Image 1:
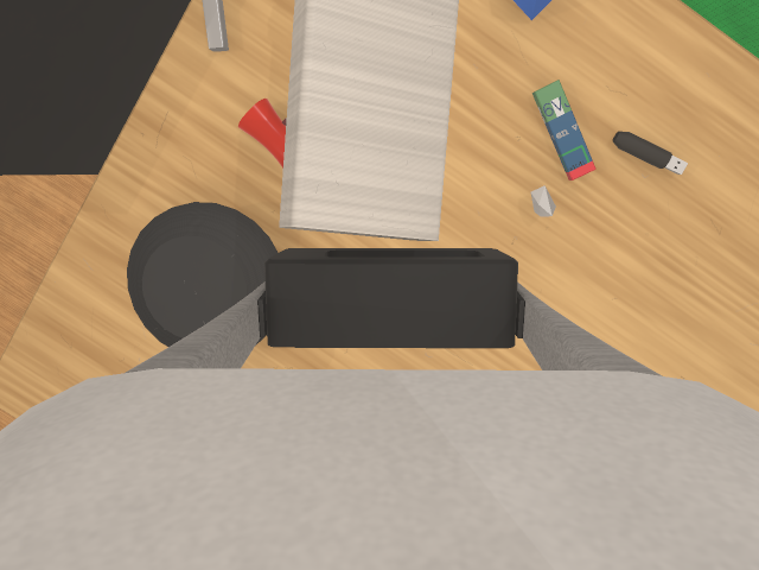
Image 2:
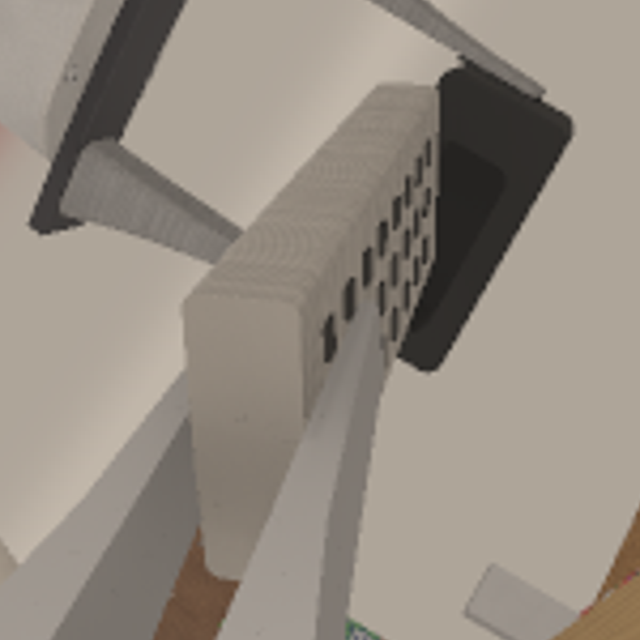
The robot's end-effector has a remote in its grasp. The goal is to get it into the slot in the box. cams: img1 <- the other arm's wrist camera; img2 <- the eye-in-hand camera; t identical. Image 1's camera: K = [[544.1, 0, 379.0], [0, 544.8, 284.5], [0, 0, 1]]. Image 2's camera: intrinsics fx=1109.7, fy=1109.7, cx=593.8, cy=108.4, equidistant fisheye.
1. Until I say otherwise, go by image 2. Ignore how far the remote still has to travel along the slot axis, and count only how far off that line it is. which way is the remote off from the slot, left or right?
left

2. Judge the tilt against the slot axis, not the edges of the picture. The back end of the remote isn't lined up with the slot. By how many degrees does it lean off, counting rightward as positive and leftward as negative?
+3.5°

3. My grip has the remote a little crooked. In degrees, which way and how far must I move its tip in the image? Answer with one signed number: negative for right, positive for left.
-3.5°

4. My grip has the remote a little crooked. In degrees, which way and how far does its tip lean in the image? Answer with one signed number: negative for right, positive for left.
3.5°

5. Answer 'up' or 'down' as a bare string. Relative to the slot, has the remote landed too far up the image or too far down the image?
up

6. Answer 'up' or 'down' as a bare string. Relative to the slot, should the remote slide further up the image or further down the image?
down

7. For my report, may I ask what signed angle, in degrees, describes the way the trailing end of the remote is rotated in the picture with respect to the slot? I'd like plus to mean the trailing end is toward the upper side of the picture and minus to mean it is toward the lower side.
-7.2°

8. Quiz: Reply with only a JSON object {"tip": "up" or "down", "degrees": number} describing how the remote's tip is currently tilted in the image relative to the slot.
{"tip": "up", "degrees": 7.2}

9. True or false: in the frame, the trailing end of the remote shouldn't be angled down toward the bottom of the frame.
True

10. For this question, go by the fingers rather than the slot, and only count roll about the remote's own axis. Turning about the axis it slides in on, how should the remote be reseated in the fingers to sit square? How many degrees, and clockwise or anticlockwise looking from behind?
3.9 degrees anticlockwise

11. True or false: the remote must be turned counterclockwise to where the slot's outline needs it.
False

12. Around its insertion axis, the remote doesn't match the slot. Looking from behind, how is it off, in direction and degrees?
Counter-clockwise by 25.5°

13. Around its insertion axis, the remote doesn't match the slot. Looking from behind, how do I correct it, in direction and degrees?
Clockwise by 25.5°
